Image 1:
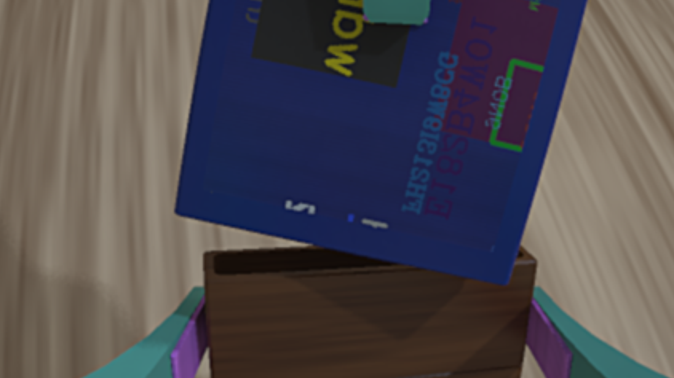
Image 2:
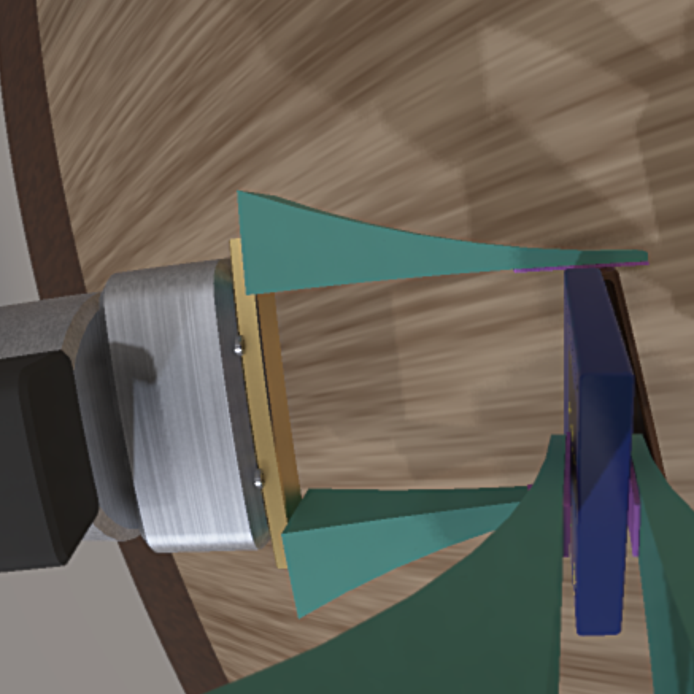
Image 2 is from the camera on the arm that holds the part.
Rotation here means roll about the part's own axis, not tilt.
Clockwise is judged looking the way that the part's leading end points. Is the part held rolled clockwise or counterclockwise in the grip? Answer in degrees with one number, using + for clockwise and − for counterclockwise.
0.4

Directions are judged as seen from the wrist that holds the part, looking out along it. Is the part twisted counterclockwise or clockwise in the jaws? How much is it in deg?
clockwise, 0.4°
